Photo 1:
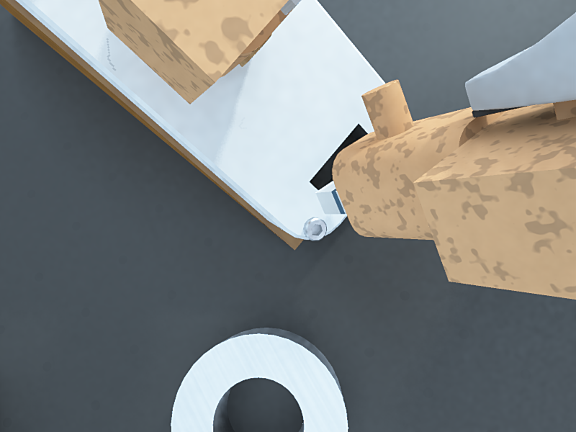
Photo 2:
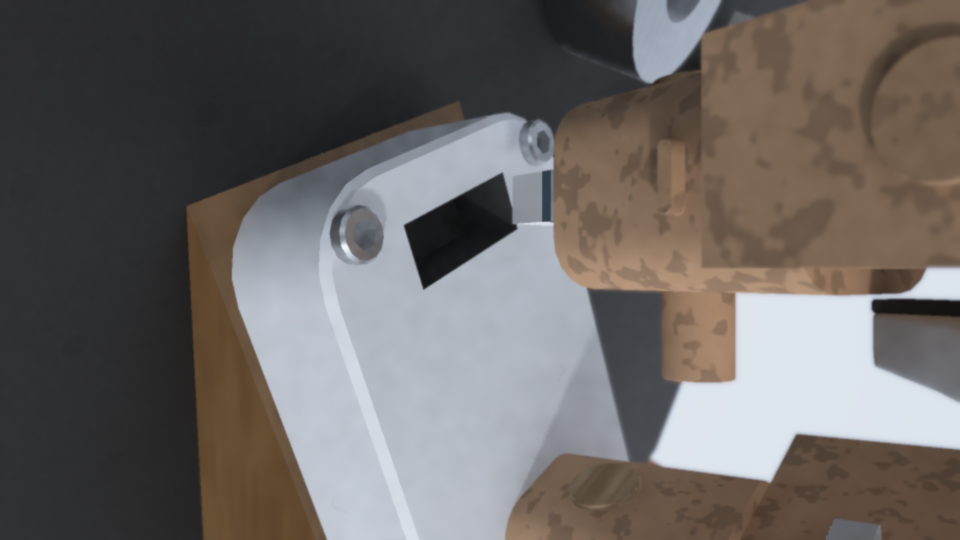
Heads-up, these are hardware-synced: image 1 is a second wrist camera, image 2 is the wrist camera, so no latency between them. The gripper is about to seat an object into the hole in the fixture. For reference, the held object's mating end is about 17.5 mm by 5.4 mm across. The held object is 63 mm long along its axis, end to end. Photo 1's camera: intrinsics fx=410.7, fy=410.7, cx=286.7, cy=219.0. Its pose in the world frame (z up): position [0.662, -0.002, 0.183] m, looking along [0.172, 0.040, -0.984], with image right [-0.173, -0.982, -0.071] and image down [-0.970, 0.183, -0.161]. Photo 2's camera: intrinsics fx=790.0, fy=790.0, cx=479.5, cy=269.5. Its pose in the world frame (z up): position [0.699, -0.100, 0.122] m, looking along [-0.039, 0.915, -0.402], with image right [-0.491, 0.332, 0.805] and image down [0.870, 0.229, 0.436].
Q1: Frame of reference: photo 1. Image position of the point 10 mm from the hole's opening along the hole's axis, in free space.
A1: [363, 164]
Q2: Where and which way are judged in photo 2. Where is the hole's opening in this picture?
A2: [465, 227]
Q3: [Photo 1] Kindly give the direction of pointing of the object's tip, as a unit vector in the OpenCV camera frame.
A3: [-0.55, 0.00, 0.83]
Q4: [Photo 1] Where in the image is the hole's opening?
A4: [343, 162]
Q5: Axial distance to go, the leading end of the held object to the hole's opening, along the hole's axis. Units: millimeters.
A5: 10.5 mm
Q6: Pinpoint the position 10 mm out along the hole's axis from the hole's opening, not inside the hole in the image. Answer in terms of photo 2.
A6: [533, 221]
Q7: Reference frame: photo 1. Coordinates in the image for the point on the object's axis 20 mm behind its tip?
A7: [413, 179]
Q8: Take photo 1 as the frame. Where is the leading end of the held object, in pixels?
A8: [344, 186]
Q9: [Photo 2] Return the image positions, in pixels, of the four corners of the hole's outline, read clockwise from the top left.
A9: [403, 225], [502, 171], [517, 229], [423, 290]
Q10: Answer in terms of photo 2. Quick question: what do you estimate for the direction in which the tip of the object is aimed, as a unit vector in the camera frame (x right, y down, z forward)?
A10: [-0.55, 0.00, 0.83]
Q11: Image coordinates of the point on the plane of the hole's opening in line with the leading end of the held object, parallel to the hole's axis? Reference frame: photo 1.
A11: [325, 182]
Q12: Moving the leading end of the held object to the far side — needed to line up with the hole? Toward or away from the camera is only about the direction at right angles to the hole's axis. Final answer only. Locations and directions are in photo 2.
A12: no
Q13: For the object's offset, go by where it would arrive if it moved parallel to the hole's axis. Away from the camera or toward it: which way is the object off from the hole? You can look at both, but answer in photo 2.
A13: away
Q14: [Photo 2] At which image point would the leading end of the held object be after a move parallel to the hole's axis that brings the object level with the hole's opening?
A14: [498, 211]
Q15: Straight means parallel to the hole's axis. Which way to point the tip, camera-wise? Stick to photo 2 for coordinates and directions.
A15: Toward the camera.
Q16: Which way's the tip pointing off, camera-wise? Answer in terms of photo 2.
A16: Away from the camera.
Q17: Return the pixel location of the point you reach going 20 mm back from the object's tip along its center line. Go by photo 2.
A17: [701, 190]
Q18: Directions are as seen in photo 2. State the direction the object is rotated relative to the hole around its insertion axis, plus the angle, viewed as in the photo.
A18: clockwise, 23°
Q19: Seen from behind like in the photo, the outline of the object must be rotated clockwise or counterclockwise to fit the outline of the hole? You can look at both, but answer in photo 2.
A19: counterclockwise
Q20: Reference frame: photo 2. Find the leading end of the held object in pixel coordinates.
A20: [568, 204]
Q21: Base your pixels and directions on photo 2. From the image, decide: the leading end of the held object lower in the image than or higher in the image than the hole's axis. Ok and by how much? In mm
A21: 1.6 mm higher
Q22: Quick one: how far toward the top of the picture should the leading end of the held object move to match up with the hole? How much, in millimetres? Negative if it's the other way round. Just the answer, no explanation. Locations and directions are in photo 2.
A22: -1.6
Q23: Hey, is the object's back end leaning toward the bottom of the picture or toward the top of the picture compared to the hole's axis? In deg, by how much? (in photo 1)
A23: 11 degrees up
